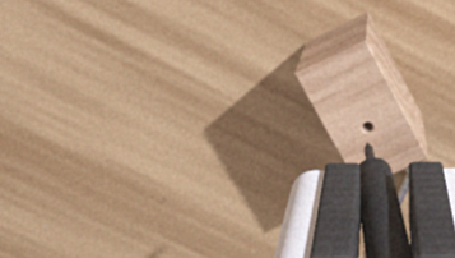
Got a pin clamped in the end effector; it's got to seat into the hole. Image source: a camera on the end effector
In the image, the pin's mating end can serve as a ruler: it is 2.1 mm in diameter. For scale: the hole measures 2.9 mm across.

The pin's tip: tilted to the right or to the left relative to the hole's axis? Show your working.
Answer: Tip at (367, 142)
30 mm back along its center line: (381, 216)
If it were straight, that would be at (364, 217)
The difference has a component of 17.2 px to the right
At about 5.57 px/mm, that's 17.2 / 5.57 = 3.1 mm
Its rear end leans asin(3.1 / 30) = 6° that way, so its tip points to the left
Answer: left
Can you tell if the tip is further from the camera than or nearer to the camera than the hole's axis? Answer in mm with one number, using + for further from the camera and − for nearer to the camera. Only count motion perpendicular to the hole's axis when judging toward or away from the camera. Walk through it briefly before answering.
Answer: Tip at (367, 142), hole at (367, 127)
Gap along the axis ≈ 27.3 mm
Pushed straight in, it lands at (369, 97)
Its miss has a component of 30.5 px nearer to the camera
Scale that way ≈ 3.51 px/mm
Offset = 30.5 / 3.51 = 8.7 mm
Answer: -8.7
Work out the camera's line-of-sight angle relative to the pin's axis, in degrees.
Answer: 26
